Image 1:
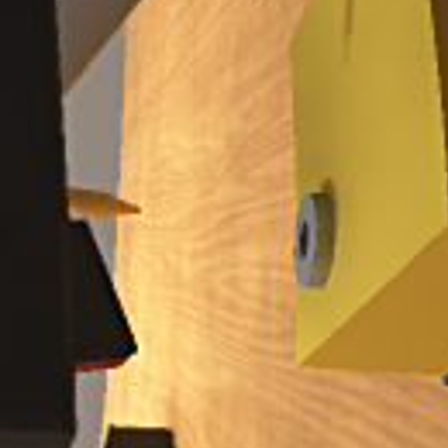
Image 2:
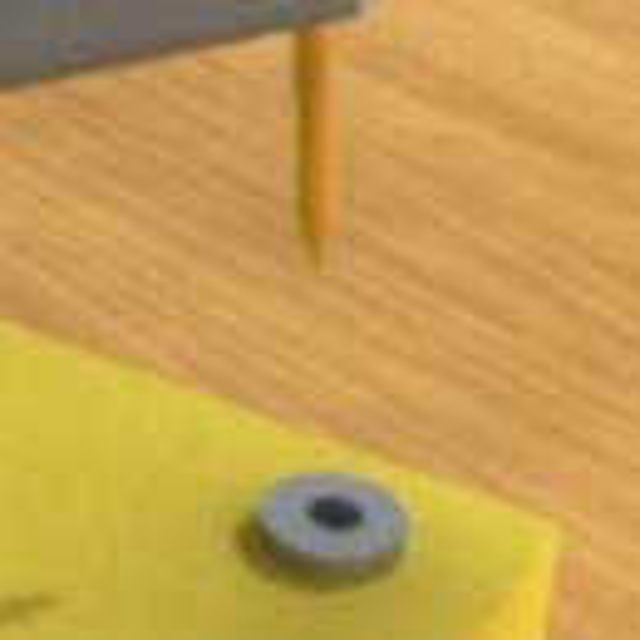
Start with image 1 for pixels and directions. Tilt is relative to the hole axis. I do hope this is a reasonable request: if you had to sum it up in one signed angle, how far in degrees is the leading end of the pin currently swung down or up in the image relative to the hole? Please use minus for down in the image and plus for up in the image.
-5°
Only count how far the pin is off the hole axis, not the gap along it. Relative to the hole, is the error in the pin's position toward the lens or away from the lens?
Toward the lens
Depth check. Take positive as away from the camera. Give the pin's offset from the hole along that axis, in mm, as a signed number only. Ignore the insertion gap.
-2.6
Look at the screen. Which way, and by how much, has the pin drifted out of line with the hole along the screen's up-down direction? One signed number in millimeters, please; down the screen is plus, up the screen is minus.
-2.1 mm
